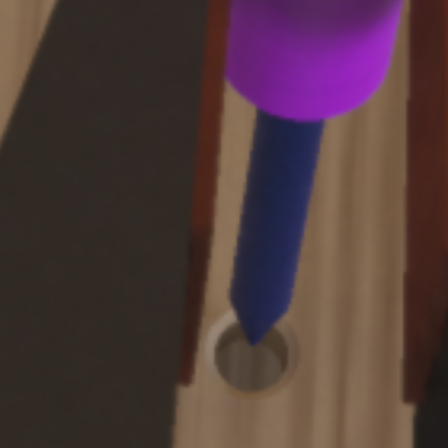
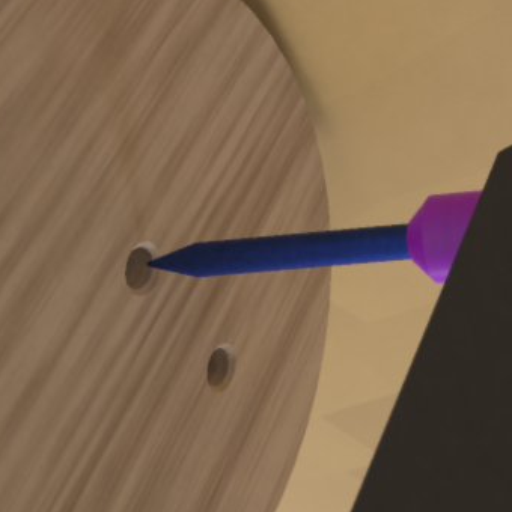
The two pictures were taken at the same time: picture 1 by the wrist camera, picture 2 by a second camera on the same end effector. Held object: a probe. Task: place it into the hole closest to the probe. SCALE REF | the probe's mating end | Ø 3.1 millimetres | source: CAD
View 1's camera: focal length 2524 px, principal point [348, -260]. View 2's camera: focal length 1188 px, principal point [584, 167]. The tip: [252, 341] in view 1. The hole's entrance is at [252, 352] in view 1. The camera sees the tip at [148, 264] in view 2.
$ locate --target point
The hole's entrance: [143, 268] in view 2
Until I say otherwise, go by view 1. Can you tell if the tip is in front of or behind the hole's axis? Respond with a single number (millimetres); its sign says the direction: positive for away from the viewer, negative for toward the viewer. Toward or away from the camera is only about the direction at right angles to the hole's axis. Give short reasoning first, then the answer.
View 1: tip at [252, 341], hole at [252, 352]
View 2: tip at [148, 264], hole at [143, 268]
Let g be the gap along the axis, d the offset away from view 1's camera, and s the offset to the right in view 1
s ≈ -0.1 mm
In view 1 it looks 0.5 mm out along the axis: 0.26 g + 0.96 d = 0.5
In view 2 it looks 0.3 mm out along the axis: 0.8 g + 0.4 d + 0.46 s = 0.3
Solving: g = 0.2 mm, d = 0.5 mm
Answer: 0.5
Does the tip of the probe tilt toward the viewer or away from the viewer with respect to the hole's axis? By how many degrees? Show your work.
Tip at [252, 341]
20 mm back along its center line: [289, 123]
If it were straight, that would be at [279, 217]
The difference has a component of 97.6 px away from the viewer
At about 21.84 px/mm, that's 97.6 / 21.84 = 4.5 mm
Its back end leans asin(4.5 / 20) = 13° that way, so its tip points toward the viewer
Answer: toward, 13°
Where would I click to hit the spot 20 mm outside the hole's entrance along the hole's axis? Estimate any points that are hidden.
[279, 229]
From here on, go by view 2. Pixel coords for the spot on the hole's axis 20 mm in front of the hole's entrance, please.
[347, 292]
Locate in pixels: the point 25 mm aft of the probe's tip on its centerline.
[422, 240]
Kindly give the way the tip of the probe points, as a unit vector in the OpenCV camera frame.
[-0.98, 0.09, 0.15]
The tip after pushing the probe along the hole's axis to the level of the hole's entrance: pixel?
[146, 264]
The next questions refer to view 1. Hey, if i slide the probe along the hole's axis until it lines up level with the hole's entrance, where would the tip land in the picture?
[252, 342]
